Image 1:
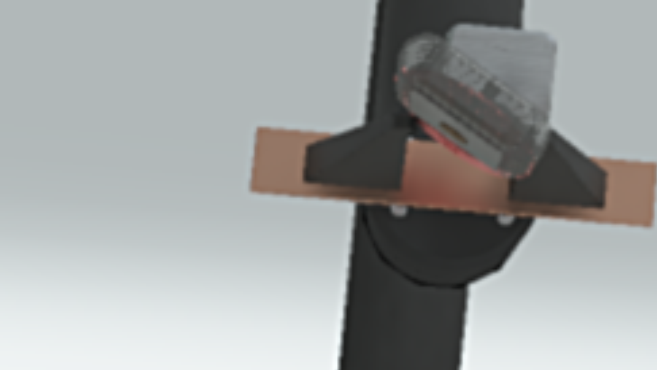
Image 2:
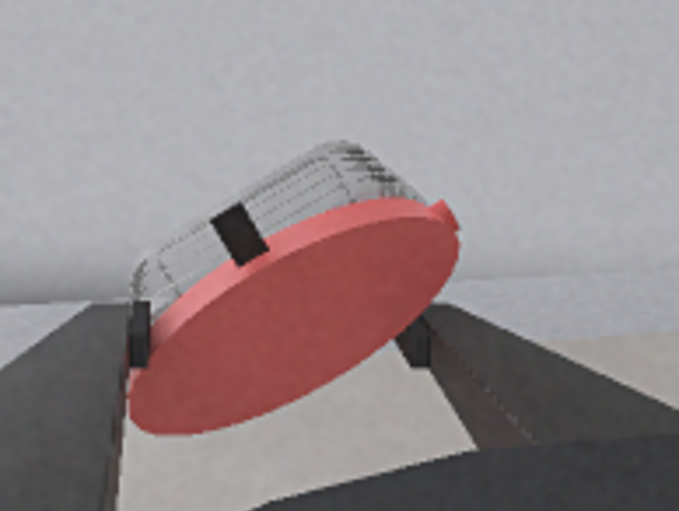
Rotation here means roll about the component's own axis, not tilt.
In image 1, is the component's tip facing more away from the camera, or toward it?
Toward
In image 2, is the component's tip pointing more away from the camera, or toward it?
Away
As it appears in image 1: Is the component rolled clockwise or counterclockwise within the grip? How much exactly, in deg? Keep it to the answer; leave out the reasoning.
Clockwise, 31 degrees
